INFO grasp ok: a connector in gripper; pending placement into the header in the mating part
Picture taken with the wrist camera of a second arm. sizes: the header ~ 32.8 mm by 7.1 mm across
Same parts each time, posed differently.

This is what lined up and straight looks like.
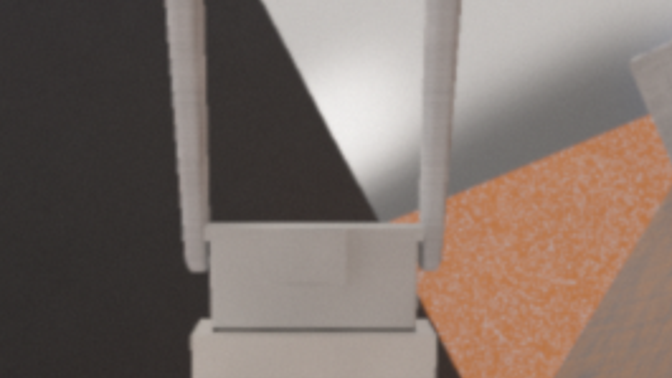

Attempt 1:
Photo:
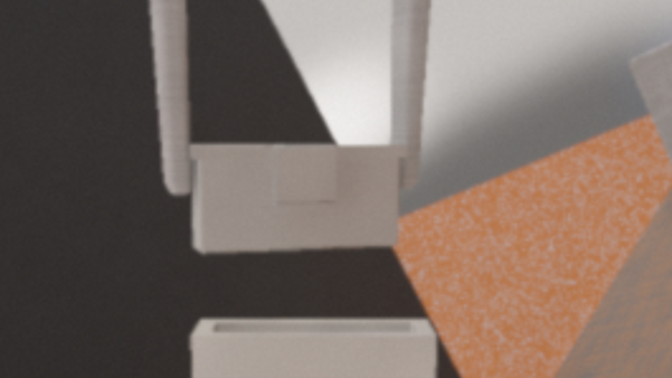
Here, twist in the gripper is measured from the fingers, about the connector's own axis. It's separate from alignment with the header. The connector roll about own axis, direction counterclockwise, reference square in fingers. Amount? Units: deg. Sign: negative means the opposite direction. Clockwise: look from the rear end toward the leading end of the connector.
0
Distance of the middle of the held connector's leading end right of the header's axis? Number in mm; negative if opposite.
-3
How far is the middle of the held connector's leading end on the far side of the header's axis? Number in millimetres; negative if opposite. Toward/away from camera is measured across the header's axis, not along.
1
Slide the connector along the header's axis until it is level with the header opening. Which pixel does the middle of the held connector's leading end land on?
(297, 325)
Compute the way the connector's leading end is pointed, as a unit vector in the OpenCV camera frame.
[0.00, 0.97, 0.23]

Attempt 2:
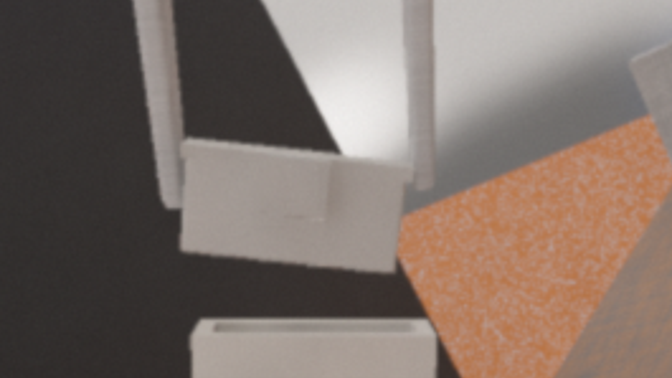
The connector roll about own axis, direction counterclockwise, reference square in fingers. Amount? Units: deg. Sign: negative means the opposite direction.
0
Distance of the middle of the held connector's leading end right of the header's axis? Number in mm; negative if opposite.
-4
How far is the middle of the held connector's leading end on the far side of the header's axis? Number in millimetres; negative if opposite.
-5
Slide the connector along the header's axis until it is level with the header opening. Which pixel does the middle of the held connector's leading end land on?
(289, 333)
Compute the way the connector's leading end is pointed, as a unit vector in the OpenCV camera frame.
[-0.10, 0.94, 0.32]
